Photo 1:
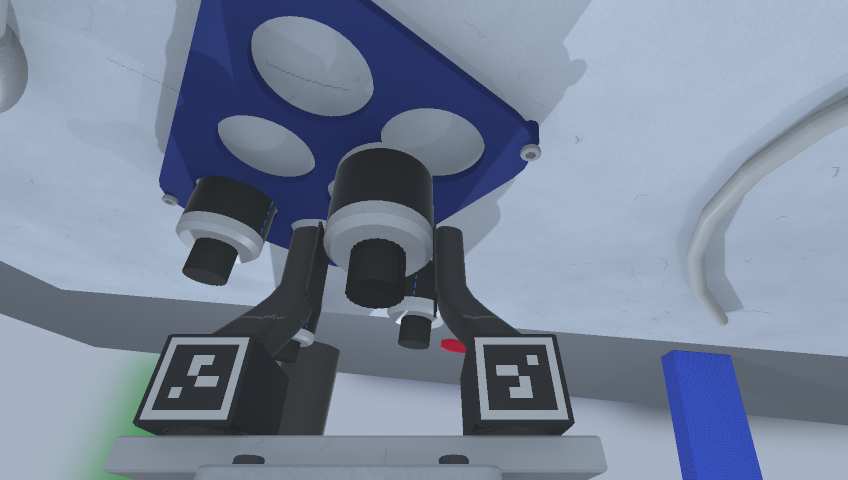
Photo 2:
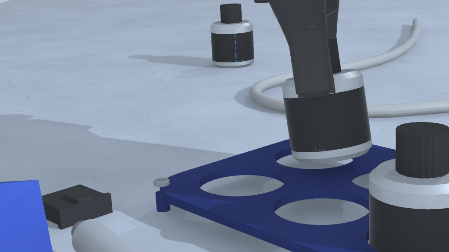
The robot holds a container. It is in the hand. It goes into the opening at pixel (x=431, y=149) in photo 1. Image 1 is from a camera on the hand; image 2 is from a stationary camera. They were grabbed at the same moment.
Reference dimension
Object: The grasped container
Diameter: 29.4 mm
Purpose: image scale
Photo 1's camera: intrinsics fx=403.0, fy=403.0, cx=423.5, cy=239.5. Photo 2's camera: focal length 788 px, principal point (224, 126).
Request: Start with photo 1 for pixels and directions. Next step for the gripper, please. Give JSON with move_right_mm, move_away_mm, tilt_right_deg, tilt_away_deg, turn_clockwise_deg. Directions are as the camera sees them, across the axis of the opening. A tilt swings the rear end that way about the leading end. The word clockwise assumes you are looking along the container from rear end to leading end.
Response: {"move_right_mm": 12.5, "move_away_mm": -10.2, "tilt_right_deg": -5, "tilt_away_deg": 9, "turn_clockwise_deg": 0}
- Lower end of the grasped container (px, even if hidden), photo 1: (385, 175)
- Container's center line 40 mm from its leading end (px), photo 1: (375, 287)
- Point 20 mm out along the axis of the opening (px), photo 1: (423, 204)
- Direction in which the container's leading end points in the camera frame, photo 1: [0.00, -0.79, 0.61]
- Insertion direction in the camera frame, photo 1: [0.11, -0.86, 0.50]
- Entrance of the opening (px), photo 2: (314, 156)
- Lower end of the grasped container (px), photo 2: (332, 155)
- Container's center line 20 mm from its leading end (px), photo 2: (324, 102)
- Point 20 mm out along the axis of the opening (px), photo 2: (313, 106)
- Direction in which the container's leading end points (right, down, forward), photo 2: [0.16, 0.98, 0.12]
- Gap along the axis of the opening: 4.8 mm
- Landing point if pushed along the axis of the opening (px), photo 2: (332, 167)
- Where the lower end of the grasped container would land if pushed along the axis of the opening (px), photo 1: (387, 164)
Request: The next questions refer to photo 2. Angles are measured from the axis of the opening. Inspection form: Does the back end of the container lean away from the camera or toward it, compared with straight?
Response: The back end leans 7° away from the camera.
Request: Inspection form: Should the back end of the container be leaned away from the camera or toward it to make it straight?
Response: The back end should be leaned 7° toward the camera.
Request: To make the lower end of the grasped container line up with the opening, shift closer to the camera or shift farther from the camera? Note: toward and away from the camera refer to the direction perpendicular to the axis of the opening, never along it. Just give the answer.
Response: Farther
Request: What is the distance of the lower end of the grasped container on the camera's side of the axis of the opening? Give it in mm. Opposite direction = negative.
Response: +14.6
